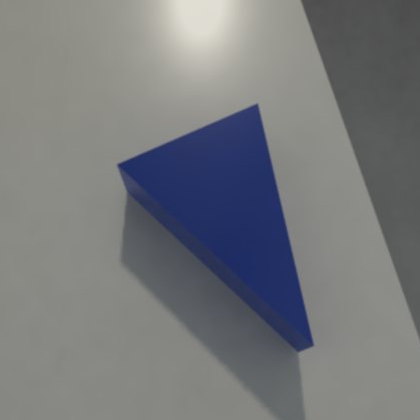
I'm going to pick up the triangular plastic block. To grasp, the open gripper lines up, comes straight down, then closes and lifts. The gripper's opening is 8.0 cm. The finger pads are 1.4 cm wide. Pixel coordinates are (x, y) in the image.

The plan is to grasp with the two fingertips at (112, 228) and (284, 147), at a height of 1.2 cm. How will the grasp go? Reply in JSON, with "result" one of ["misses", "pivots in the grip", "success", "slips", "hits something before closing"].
{"result": "success"}
